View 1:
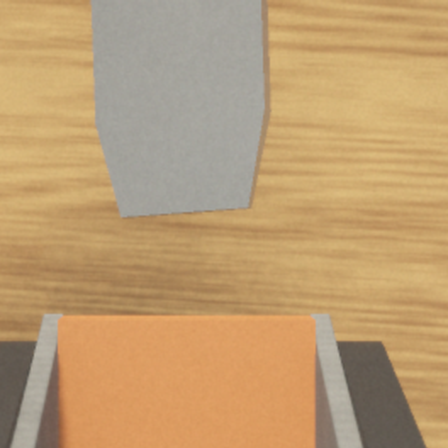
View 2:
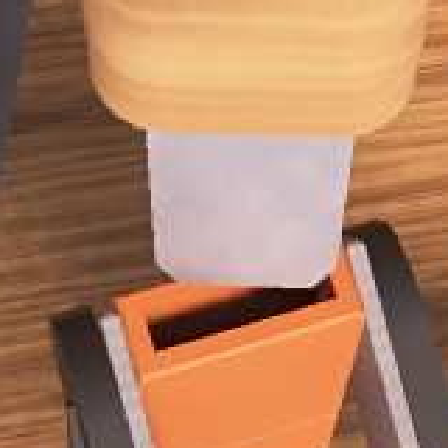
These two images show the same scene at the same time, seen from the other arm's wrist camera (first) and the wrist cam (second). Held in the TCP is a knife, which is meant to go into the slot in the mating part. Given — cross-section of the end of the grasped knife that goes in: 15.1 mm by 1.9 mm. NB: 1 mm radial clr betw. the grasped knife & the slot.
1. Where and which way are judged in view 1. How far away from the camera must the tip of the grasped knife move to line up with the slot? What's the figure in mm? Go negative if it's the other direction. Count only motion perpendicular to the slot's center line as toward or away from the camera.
+0.5

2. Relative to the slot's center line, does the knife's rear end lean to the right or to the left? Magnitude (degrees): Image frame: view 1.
left, 1.9°

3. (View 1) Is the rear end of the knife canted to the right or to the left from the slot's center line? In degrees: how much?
left, 1.9°

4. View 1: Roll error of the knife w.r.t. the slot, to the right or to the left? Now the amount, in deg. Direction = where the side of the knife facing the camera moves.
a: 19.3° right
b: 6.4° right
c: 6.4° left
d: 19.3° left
d

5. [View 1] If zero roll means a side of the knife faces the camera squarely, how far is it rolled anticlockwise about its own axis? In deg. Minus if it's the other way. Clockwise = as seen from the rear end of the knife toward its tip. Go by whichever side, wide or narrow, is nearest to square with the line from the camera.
-19.1
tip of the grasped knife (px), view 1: (185, 213)
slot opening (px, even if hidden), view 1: (186, 318)
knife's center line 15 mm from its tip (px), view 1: (179, 34)
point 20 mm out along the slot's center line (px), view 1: (186, 81)
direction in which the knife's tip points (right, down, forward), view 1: [0.03, 1.00, 0.03]
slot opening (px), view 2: (240, 304)
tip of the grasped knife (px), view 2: (245, 281)
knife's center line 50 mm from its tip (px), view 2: (252, 81)
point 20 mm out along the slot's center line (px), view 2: (250, 236)
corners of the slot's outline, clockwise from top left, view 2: (142, 311), (324, 257), (338, 297), (154, 352)
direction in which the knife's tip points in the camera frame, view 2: [-0.03, 0.44, 0.90]
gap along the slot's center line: 8.9 mm
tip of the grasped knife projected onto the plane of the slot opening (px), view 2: (241, 309)
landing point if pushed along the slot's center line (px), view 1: (185, 317)
